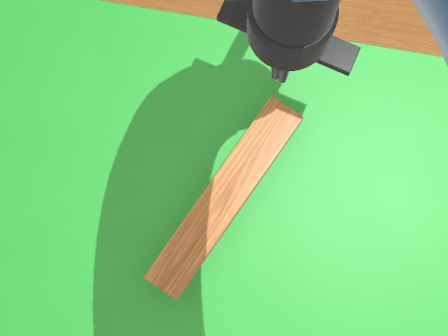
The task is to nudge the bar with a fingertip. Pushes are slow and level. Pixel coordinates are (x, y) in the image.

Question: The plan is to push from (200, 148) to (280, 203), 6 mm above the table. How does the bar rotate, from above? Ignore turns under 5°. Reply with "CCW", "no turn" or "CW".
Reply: CW
